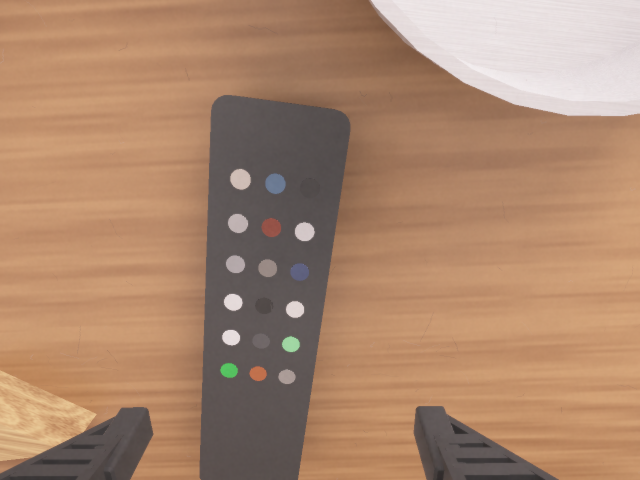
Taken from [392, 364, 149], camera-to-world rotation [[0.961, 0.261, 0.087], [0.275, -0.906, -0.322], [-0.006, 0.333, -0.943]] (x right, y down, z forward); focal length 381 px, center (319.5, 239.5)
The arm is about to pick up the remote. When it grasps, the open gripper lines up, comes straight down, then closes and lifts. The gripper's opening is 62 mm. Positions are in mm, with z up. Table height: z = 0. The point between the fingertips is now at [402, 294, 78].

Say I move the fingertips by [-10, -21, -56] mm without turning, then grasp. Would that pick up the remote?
No

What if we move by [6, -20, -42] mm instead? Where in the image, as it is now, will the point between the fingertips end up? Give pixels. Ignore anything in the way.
[296, 375]

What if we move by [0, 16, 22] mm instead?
[293, 446]

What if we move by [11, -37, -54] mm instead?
[300, 389]

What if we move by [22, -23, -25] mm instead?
[339, 429]

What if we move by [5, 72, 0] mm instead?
[406, 119]

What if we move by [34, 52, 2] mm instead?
[516, 263]
